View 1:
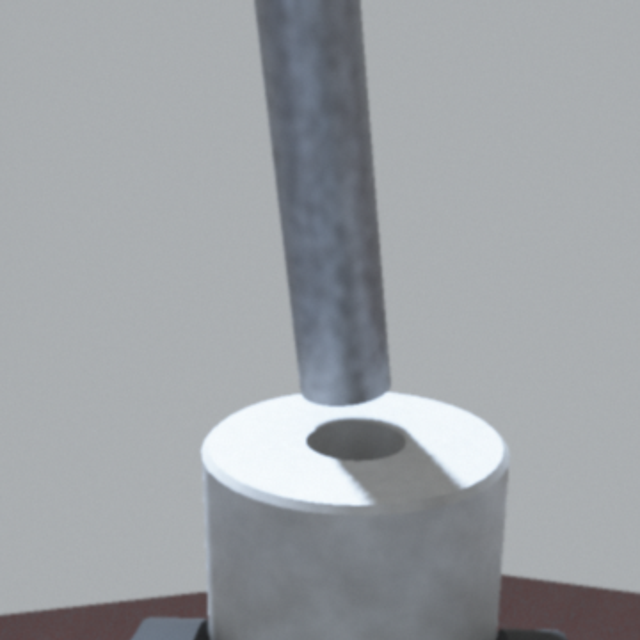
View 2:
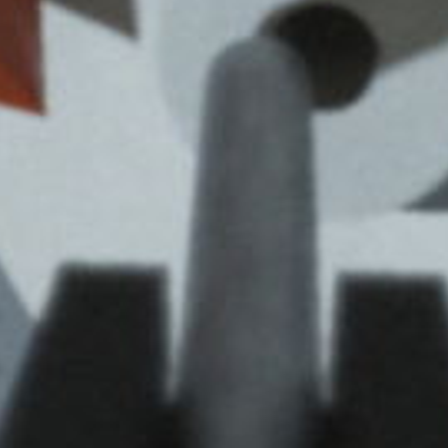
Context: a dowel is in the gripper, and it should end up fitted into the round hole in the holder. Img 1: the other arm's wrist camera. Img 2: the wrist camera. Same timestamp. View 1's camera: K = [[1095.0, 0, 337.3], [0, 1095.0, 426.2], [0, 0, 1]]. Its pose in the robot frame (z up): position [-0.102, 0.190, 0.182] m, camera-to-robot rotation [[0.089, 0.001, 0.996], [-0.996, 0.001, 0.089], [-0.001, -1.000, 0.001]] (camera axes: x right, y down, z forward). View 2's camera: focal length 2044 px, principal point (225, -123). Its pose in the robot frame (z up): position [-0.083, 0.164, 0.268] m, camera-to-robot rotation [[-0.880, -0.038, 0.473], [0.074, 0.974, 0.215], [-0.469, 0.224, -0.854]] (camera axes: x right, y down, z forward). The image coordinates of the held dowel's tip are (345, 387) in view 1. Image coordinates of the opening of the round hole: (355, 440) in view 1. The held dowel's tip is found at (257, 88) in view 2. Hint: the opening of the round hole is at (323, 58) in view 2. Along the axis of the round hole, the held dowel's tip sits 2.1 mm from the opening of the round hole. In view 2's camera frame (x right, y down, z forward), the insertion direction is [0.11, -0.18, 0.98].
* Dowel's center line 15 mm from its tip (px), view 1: (320, 128)
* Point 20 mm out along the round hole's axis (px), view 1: (362, 70)
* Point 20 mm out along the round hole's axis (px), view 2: (290, 191)
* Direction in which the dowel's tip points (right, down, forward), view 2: [0.03, -0.27, 0.96]
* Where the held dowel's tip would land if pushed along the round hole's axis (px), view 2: (261, 76)
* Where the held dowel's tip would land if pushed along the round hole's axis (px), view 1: (345, 420)

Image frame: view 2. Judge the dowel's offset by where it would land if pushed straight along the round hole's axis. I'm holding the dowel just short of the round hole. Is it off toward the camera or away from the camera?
It's off away from the camera.

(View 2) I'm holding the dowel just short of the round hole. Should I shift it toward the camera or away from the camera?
I should shift it toward the camera.

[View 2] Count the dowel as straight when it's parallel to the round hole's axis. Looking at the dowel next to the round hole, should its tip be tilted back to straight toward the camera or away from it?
Its tip should be tilted back away from the camera.

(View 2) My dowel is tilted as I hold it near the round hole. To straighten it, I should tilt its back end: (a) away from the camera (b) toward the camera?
b

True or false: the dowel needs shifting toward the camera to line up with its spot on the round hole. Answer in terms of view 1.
True

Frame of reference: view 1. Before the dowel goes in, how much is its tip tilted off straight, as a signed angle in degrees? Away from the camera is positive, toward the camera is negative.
+4°
